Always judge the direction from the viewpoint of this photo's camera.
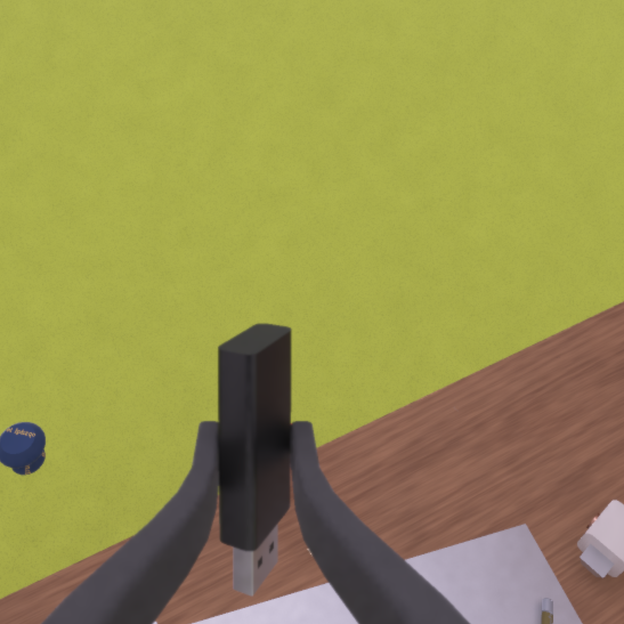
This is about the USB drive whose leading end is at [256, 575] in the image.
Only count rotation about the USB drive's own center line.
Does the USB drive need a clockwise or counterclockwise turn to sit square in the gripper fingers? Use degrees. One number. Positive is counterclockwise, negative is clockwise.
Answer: 27.4
